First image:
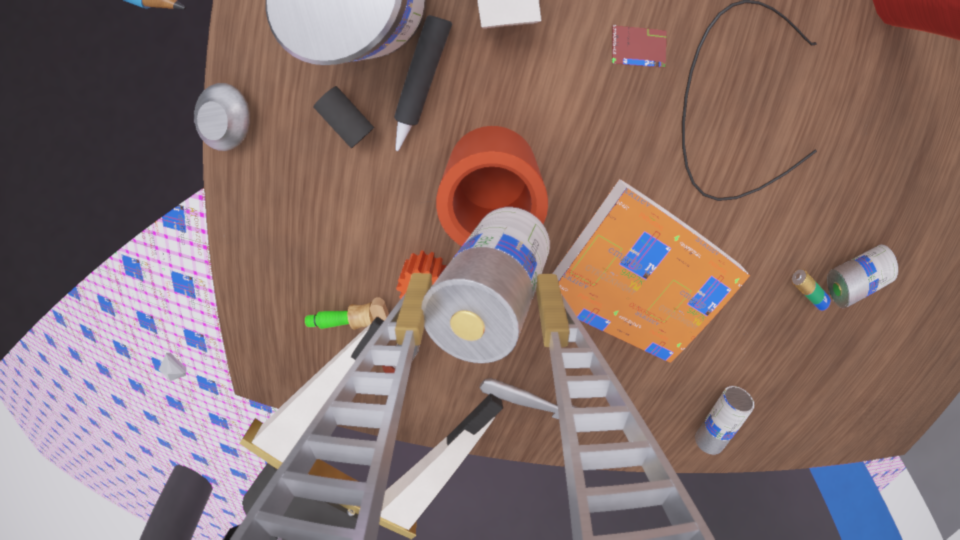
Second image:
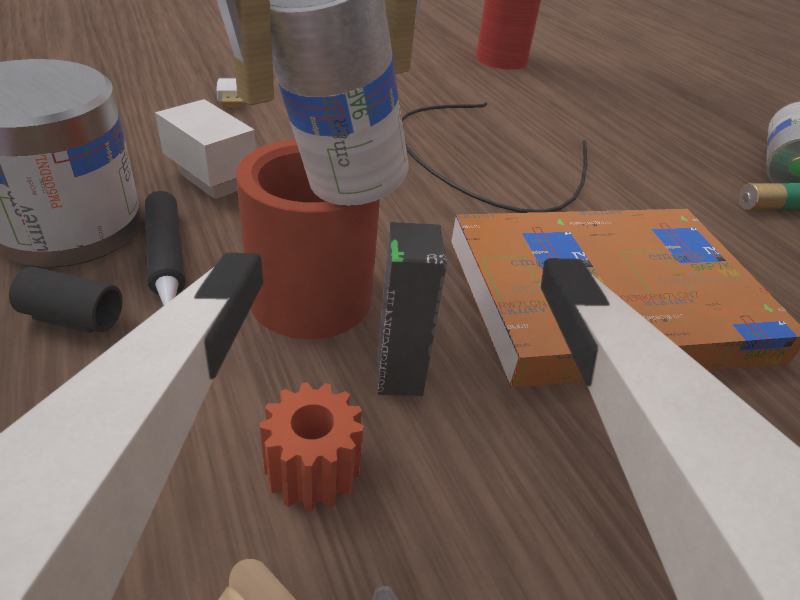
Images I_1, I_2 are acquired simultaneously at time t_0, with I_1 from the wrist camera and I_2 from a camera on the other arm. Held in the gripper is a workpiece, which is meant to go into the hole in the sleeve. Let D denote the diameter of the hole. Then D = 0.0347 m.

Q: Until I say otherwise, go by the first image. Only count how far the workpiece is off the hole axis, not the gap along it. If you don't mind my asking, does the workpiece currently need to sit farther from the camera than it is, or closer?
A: closer

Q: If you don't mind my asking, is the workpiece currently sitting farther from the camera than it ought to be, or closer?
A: farther

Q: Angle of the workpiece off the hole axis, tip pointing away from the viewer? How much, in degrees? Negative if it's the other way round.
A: +2

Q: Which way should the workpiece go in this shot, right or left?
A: It should go left.

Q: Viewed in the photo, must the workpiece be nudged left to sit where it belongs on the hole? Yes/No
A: Yes

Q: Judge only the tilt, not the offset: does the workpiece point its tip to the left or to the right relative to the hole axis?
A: Right

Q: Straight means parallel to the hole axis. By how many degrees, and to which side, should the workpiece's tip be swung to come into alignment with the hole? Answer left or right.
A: 16 degrees, left
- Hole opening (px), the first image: (492, 206)
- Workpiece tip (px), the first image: (512, 242)
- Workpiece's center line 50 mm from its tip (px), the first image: (478, 305)
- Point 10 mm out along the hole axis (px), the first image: (492, 215)
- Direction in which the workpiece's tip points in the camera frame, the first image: [0.30, -0.48, 0.82]
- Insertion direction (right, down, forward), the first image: [0.03, -0.52, 0.86]
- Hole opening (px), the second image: (309, 171)
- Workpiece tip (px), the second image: (358, 172)
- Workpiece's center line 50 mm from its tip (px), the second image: (324, 22)
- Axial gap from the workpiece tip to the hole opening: 4.7 mm
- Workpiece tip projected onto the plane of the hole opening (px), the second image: (358, 184)
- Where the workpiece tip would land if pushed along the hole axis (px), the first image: (512, 237)

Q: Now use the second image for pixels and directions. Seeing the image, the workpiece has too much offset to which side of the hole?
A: The right

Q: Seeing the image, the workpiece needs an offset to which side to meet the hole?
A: The left

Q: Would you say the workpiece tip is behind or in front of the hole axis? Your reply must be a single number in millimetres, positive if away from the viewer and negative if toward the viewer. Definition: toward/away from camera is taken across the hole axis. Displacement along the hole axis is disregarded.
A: -7.2

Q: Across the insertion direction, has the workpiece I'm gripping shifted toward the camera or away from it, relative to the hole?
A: It has shifted toward the camera.

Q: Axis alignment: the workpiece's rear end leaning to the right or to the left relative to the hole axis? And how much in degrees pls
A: Left, 13°

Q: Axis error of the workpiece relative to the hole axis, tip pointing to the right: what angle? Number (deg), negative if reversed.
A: +13
